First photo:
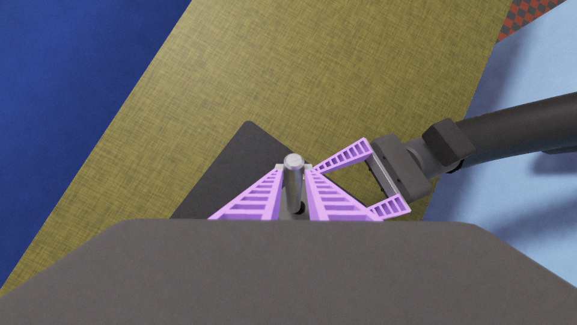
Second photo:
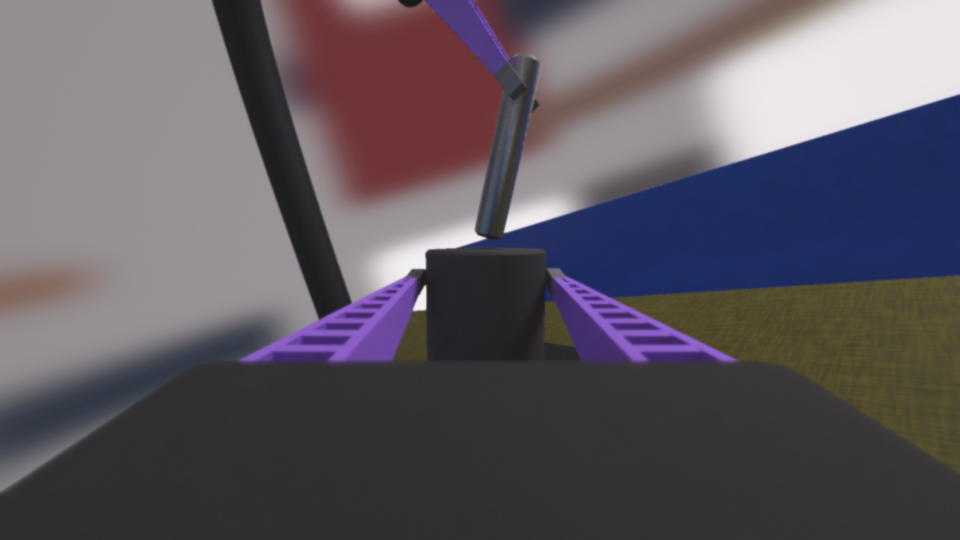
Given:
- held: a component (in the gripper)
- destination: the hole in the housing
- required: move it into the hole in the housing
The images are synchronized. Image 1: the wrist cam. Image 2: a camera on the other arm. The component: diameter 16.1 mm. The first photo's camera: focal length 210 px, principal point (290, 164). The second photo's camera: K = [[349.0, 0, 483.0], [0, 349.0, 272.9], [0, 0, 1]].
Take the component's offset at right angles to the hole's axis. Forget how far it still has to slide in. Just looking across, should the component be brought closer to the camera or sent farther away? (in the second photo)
closer
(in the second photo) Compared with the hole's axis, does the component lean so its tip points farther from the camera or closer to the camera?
farther
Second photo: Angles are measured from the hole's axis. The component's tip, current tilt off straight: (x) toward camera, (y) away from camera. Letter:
y
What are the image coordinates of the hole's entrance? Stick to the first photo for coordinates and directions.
(298, 207)
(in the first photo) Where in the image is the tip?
(293, 206)
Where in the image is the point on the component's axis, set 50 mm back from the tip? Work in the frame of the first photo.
(293, 185)
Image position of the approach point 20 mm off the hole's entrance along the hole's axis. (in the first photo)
(298, 204)
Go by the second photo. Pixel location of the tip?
(487, 237)
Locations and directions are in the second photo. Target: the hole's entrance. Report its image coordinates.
(484, 249)
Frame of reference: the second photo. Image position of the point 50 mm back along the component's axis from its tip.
(508, 142)
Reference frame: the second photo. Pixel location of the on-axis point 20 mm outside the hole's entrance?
(484, 210)
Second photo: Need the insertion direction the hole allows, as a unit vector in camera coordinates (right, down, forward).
[0.00, 0.99, 0.10]
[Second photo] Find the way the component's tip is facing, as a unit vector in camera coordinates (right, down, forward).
[-0.21, 0.96, 0.20]
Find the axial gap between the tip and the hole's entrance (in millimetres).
6.3 mm
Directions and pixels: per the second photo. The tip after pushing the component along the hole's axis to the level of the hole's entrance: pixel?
(487, 248)
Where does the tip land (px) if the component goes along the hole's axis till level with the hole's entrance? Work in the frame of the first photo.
(293, 207)
